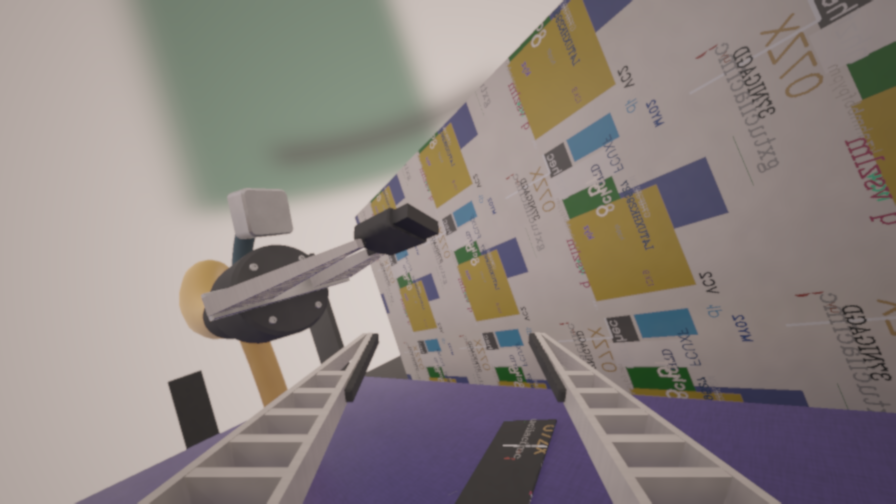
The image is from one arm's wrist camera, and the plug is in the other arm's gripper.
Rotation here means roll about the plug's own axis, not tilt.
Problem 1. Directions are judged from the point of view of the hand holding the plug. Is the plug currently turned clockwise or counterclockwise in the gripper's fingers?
Counterclockwise

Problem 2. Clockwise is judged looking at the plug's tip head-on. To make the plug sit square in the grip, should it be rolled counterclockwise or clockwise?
Counterclockwise

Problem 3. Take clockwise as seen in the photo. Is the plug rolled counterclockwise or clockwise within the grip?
Clockwise
